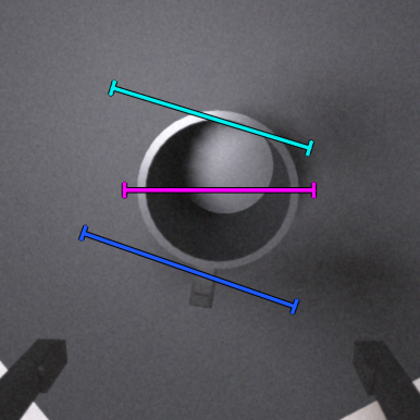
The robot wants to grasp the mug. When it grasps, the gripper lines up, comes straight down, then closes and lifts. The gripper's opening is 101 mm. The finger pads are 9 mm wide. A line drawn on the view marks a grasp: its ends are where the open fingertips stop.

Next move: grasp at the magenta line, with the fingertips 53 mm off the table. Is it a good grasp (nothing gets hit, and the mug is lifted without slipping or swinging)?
Yes.
